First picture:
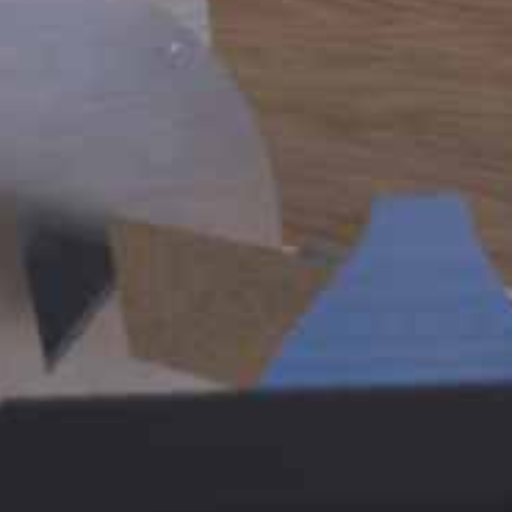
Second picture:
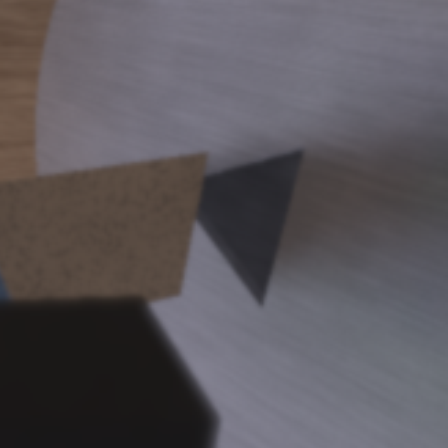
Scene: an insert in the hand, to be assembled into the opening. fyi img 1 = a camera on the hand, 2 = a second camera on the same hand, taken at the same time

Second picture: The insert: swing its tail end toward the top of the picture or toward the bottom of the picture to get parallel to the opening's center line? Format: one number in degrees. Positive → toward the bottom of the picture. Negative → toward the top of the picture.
-1
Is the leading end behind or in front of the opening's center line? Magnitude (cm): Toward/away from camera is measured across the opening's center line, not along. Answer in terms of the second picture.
Behind, 1.04 cm
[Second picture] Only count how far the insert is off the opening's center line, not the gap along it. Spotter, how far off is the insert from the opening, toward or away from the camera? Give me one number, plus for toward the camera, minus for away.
-10.4 mm
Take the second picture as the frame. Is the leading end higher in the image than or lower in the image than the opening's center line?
Higher
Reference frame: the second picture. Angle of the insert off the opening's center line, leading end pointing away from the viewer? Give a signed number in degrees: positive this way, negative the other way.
-1
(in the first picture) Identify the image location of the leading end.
[148, 272]
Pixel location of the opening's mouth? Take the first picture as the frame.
[73, 285]
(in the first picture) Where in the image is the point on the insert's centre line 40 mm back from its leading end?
[296, 308]
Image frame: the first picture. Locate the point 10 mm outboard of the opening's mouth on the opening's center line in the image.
[106, 295]
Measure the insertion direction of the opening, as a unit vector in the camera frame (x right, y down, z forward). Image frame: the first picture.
[-0.89, -0.23, 0.38]
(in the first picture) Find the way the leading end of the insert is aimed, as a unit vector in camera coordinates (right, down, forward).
[-0.90, -0.21, 0.39]
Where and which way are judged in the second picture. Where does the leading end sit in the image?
[163, 211]
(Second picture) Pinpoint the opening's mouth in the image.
[241, 214]
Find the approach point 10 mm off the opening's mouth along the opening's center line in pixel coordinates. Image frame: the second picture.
[207, 219]
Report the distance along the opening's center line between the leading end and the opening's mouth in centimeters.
1.16 cm
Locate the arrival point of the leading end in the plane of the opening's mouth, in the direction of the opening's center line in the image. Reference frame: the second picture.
[201, 205]
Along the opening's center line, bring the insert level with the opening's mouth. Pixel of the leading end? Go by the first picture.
[110, 261]
